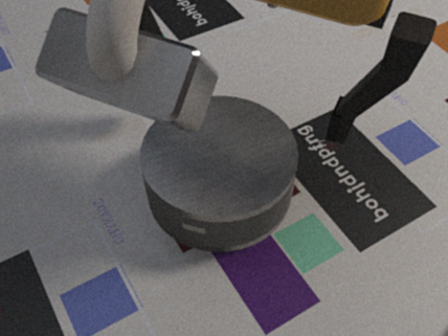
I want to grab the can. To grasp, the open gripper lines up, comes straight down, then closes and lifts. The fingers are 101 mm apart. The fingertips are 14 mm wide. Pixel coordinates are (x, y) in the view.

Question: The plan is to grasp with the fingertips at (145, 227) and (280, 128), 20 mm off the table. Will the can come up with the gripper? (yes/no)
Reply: yes
